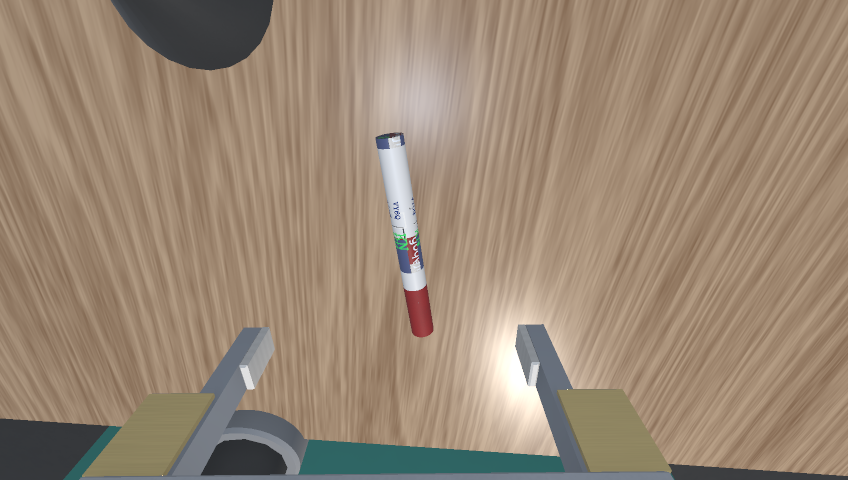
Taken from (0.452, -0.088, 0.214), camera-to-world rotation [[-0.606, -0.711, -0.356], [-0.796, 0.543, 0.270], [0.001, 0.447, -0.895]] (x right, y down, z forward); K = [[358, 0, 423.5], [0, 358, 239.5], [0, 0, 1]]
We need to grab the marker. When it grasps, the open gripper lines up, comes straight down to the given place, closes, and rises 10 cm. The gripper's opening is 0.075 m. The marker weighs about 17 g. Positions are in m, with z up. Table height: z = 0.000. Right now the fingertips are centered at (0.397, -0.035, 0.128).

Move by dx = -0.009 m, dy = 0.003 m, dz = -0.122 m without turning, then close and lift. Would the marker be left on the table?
No

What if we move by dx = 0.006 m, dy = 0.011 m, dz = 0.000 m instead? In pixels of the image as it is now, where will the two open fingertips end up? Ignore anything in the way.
(234, 341) and (476, 338)

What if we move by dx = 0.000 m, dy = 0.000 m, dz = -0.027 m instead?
(300, 287) and (499, 285)
